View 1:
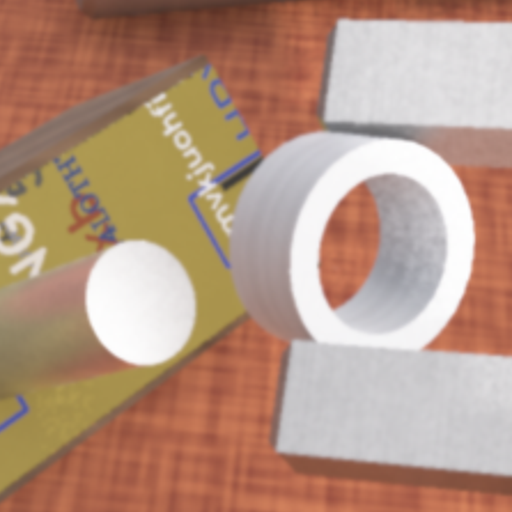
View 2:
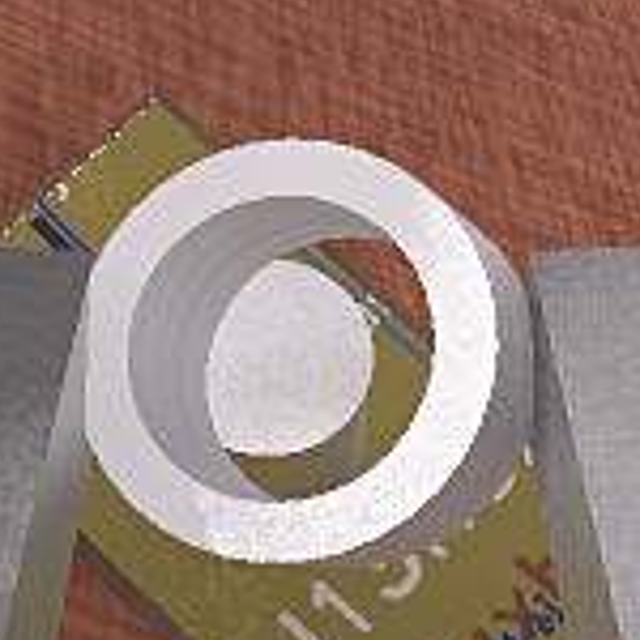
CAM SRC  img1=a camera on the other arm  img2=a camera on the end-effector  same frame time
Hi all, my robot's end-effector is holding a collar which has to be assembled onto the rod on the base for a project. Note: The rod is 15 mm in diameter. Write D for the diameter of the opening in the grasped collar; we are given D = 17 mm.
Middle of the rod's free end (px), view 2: (267, 356)
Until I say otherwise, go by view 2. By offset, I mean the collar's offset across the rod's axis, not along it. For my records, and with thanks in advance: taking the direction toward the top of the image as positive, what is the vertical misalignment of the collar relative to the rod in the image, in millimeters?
-7 mm
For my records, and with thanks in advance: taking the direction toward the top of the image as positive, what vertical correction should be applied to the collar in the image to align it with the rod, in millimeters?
+7 mm
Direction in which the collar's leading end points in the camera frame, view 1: [-0.50, -0.19, 0.84]
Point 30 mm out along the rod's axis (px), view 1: (287, 258)
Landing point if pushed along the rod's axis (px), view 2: (339, 444)
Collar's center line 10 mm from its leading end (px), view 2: (288, 352)
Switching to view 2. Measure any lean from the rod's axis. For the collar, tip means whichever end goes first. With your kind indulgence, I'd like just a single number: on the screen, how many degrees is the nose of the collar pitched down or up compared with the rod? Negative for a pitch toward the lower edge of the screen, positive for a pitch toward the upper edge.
+4°
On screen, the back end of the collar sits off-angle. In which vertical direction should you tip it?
Up
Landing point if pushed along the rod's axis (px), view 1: (195, 277)
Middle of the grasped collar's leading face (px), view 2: (344, 375)
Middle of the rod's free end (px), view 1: (142, 302)
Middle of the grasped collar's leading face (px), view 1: (318, 239)
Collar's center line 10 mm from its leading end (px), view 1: (373, 252)
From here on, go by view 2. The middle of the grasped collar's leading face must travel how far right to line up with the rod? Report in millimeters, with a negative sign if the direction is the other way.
-5
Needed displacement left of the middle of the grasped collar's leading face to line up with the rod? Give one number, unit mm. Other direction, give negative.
5
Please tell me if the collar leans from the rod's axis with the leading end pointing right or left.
Right
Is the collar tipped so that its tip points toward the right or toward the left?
Its tip points toward the right.
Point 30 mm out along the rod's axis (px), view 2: (255, 248)
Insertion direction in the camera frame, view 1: [-0.52, 0.13, 0.84]
